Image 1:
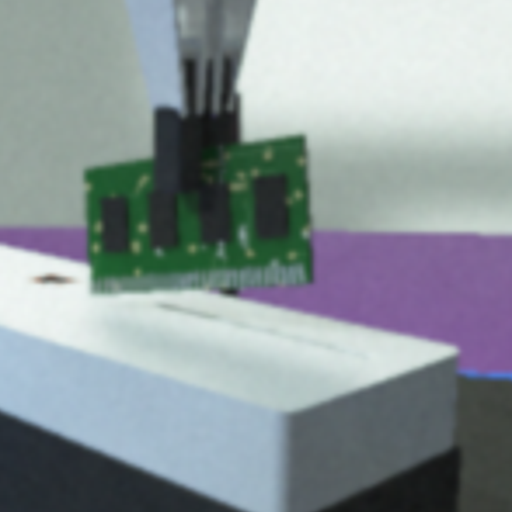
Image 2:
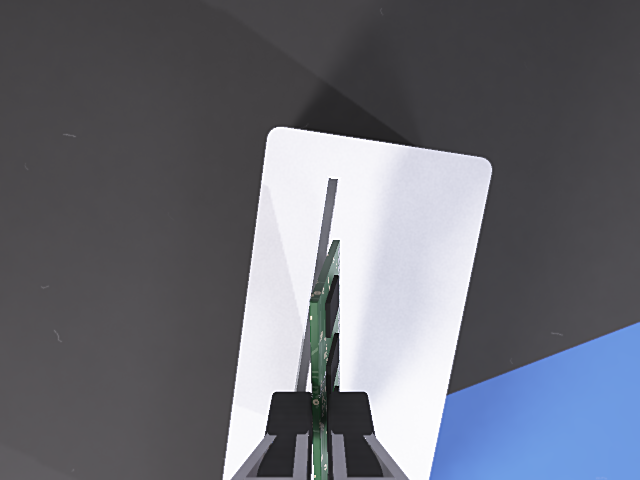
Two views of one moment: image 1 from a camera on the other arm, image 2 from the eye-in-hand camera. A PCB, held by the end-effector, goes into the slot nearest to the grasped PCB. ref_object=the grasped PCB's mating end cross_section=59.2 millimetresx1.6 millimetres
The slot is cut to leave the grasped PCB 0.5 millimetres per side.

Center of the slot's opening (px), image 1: (253, 327)
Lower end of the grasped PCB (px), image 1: (193, 290)
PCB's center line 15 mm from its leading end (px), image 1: (189, 223)
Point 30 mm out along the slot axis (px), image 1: (256, 191)
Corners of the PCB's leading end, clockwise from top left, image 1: (92, 296), (306, 284), (310, 284), (97, 296)
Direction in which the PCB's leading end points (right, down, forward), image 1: [0.05, 1.00, -0.03]
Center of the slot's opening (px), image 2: (315, 295)
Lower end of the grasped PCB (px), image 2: (336, 351)
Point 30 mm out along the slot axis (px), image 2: (314, 336)
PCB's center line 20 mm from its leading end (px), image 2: (324, 403)
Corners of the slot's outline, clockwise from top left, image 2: (328, 178), (338, 179), (304, 403), (294, 401)
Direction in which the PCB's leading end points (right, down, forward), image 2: [0.16, -0.35, 0.92]
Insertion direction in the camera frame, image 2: [0.00, -0.18, 0.98]
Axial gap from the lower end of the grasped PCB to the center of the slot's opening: 7.5 mm
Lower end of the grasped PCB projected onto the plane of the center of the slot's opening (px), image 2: (335, 340)
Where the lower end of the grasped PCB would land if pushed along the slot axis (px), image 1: (192, 323)
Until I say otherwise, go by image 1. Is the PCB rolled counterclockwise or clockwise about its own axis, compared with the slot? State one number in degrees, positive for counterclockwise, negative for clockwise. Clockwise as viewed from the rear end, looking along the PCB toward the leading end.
9
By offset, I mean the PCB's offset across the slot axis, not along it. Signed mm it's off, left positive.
13.2 mm
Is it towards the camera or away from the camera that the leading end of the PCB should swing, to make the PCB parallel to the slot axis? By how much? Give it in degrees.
14° away
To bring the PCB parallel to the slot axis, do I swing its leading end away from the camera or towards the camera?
Away
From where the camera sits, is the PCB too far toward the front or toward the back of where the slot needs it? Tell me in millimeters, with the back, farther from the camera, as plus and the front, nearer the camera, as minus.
+2.5 mm
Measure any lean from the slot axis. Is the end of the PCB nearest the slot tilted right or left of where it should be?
right
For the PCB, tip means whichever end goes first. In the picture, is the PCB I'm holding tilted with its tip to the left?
No
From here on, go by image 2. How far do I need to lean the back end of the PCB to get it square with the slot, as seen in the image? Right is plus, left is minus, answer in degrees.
10°
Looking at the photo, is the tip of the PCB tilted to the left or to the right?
To the right.
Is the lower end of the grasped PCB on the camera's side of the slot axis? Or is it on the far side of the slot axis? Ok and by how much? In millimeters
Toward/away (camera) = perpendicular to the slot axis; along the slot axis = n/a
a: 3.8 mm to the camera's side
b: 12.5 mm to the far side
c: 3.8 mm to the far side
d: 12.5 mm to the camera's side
b
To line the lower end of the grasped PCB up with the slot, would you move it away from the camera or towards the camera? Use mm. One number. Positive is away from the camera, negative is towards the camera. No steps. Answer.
-12.5
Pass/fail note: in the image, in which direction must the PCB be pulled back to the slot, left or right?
Left
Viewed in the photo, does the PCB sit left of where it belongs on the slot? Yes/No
No
